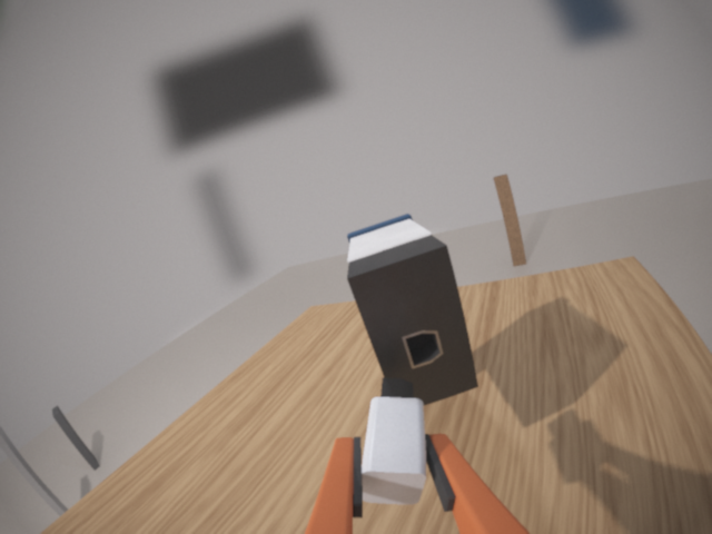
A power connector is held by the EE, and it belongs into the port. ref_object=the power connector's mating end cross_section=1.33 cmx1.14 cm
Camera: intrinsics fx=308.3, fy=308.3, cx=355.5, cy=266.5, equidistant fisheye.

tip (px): (396, 391)
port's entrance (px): (423, 348)
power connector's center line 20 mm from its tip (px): (395, 429)
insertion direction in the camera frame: [0.01, -0.25, 0.97]
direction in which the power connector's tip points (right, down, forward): [0.13, -0.30, 0.94]
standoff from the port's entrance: 12 mm
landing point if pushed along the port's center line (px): (393, 374)
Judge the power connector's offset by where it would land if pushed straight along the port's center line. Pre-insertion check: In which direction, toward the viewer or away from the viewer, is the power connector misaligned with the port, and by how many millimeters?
Away from the viewer, 8 mm
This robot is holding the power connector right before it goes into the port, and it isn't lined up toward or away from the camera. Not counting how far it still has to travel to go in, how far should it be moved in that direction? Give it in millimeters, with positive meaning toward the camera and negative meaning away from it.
+8 mm
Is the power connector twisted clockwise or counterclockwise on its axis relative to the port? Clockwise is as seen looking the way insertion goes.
clockwise
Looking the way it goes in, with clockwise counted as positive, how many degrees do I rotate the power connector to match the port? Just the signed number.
-19
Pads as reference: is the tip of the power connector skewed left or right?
right
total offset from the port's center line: 17 mm
